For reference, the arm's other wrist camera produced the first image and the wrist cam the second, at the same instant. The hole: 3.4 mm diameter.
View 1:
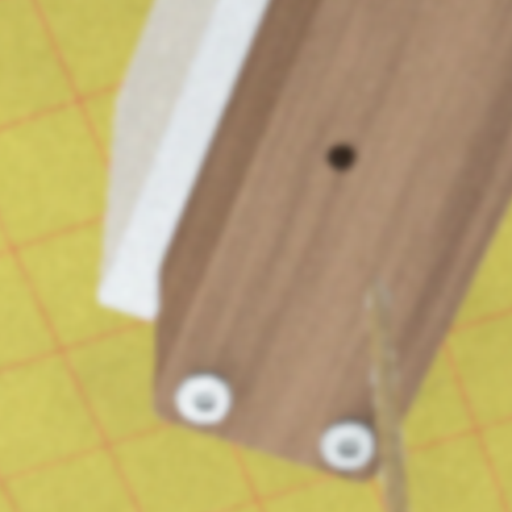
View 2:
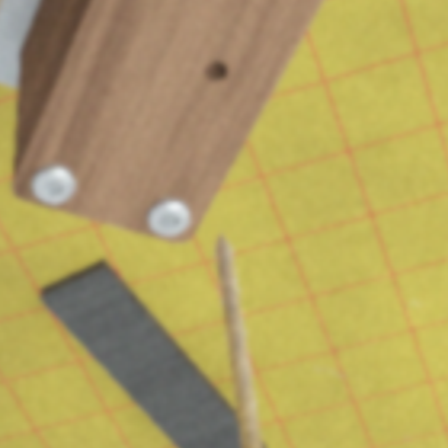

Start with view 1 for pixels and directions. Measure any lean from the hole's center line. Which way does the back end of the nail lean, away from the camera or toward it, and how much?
Away from the camera, 6 degrees.

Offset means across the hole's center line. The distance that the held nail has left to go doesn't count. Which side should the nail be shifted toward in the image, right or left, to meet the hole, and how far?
Left, 1.5 mm

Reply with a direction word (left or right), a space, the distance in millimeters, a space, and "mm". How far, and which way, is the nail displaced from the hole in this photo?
right 1.5 mm

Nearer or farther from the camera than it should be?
nearer

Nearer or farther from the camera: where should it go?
farther

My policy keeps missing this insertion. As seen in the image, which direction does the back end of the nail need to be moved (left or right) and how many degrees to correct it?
Right, 2 degrees

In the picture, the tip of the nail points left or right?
right
